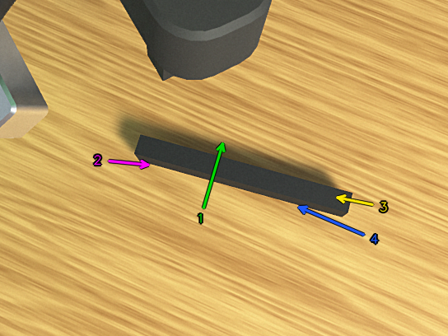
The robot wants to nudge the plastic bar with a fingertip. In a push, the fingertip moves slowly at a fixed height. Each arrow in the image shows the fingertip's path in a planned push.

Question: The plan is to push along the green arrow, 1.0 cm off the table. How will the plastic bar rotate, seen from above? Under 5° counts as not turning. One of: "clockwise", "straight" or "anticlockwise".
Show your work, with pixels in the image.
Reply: The push goes from (203, 207) to (222, 144).
In the image, it goes mostly up.
The center of mass is at (242, 176).
The push's line passes left of the center of mass.
Pushing up, left of the center of mass, turns it clockwise.
Answer: clockwise
